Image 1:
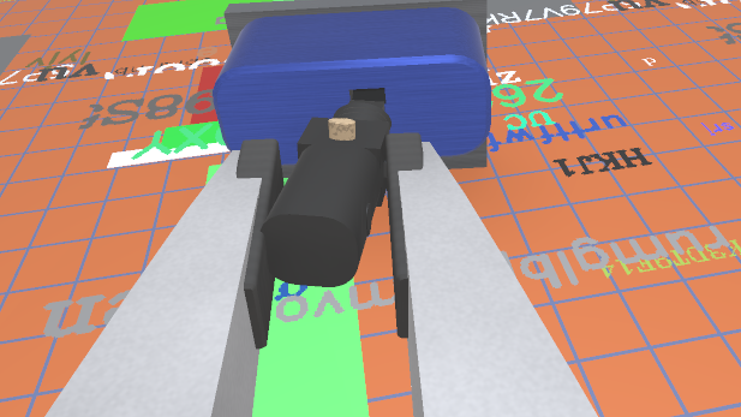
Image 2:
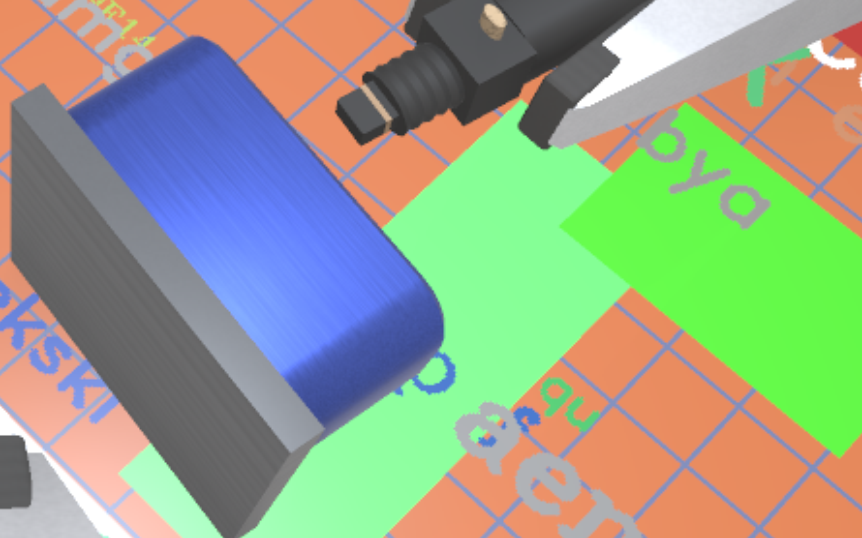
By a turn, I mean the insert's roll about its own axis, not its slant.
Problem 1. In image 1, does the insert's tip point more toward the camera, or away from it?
Away
